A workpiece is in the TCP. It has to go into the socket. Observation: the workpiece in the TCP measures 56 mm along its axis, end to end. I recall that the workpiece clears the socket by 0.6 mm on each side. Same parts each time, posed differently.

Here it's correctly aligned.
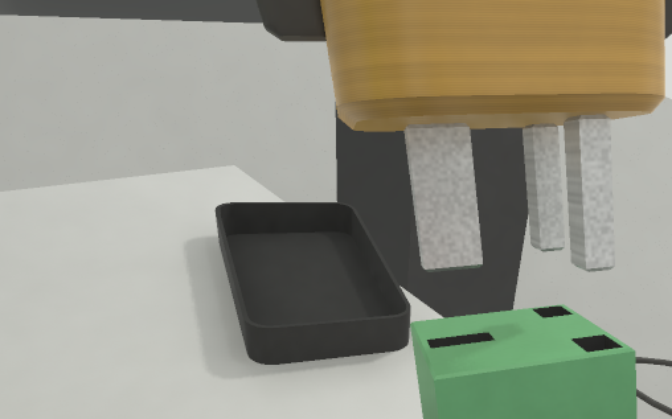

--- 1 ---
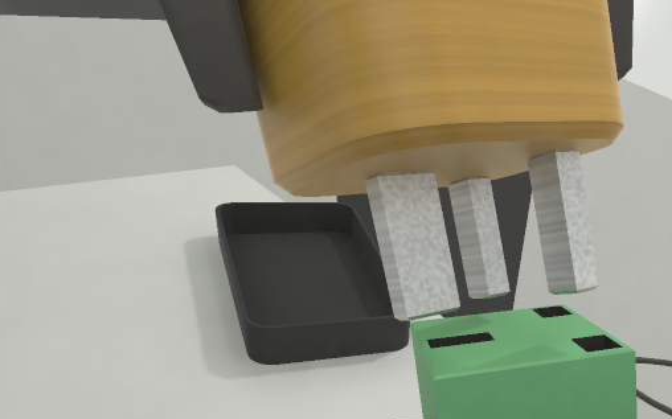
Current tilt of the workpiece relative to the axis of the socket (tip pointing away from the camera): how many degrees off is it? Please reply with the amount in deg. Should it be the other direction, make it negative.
-7

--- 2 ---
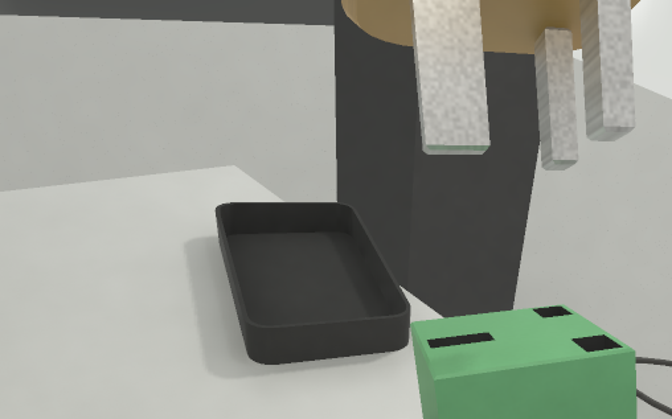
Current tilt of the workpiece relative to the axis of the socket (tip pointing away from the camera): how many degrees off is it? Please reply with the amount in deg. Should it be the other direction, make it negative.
-10
